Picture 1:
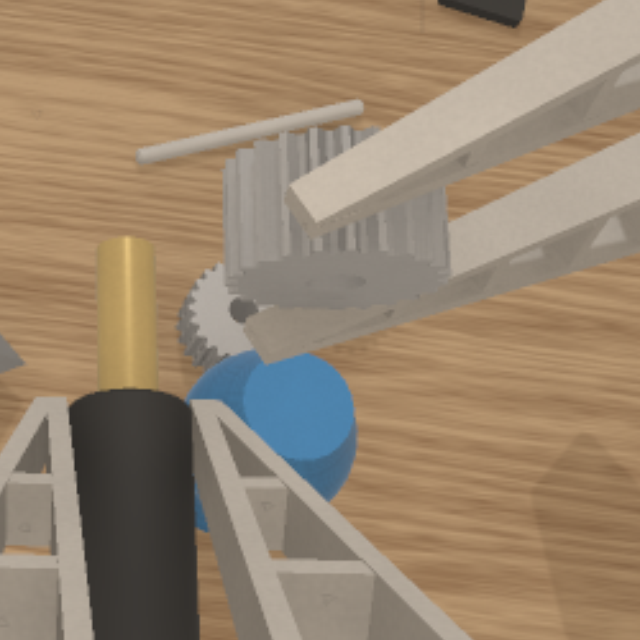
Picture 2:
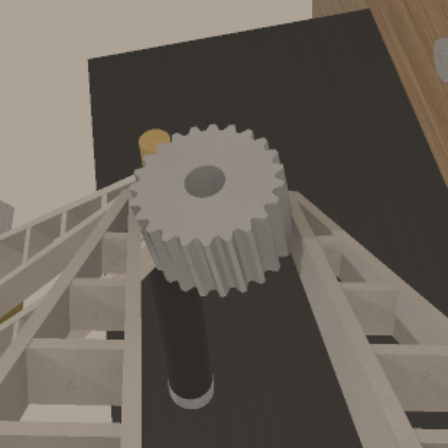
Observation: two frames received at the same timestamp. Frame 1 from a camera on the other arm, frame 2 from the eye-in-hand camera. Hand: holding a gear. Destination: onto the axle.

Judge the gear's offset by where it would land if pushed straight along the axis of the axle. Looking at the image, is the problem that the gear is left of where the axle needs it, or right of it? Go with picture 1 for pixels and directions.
It's right of it.
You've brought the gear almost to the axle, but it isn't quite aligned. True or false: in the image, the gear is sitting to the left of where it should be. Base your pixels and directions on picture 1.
False
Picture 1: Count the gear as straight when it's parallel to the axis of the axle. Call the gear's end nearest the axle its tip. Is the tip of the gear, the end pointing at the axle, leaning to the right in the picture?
No
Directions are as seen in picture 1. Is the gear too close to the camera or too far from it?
Too far
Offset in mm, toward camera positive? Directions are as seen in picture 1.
-18.6 mm
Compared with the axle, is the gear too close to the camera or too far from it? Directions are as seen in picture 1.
Too far
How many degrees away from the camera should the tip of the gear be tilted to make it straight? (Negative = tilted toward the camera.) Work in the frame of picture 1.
-8°
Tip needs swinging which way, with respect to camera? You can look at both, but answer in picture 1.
Toward the camera.
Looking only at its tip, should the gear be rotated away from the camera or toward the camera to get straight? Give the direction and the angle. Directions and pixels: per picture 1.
Toward the camera, 8°
